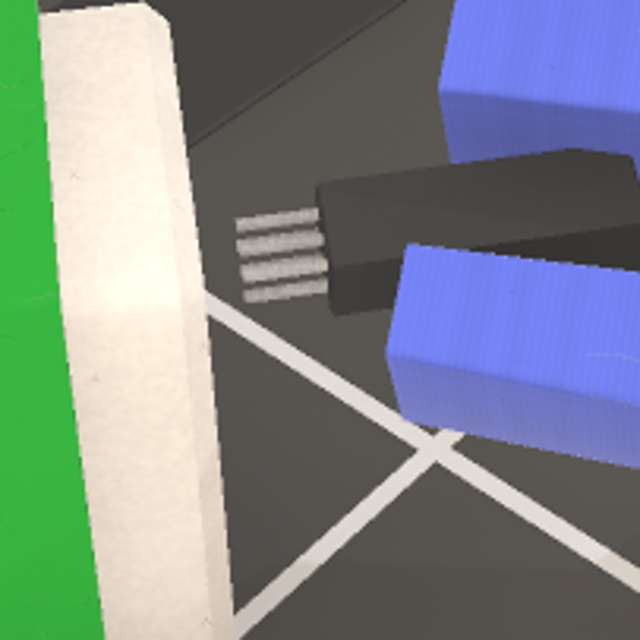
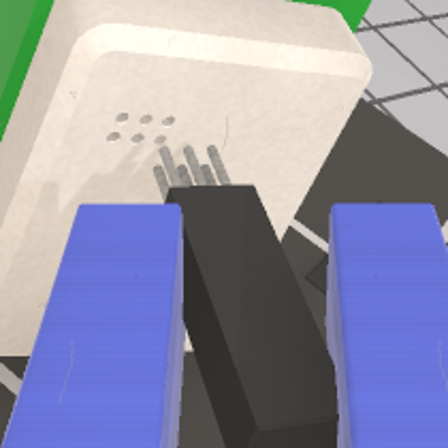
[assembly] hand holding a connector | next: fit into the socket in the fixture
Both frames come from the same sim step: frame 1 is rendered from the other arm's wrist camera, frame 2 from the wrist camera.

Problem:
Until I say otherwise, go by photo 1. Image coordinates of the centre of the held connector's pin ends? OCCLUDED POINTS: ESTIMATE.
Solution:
[240, 261]
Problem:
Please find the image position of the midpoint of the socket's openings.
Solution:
[202, 299]
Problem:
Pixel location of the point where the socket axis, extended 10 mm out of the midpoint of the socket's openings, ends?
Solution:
[333, 280]
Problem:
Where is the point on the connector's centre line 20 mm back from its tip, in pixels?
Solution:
[494, 225]
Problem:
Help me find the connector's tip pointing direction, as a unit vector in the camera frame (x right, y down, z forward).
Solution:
[-0.97, 0.11, -0.23]
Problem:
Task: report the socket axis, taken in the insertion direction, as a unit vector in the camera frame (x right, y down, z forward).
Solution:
[-0.97, 0.11, -0.23]
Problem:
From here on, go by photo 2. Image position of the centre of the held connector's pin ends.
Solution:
[184, 158]
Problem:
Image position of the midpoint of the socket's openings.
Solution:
[141, 129]
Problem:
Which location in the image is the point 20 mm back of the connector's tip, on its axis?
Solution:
[248, 322]
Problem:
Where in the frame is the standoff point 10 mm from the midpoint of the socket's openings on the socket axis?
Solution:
[167, 203]
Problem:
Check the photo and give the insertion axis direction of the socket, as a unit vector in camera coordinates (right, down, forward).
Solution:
[-0.33, -0.55, 0.77]
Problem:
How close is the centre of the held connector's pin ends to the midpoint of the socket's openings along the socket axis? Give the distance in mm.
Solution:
3.3 mm
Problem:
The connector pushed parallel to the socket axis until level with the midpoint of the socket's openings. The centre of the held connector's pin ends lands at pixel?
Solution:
[175, 135]
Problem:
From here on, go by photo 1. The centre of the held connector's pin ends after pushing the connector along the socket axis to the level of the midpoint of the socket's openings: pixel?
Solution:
[197, 267]
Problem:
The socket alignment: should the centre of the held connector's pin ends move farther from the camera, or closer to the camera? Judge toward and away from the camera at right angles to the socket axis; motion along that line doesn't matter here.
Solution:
closer
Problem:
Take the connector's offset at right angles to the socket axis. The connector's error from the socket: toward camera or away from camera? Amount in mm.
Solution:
Away from camera, 3.1 mm.
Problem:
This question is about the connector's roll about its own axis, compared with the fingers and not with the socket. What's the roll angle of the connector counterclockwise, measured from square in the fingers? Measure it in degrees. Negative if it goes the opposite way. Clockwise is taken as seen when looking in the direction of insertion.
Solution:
-18
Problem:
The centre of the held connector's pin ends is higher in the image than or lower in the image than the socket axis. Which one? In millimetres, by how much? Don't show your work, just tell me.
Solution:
2.5 mm higher
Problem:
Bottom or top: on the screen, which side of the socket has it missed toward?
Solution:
top
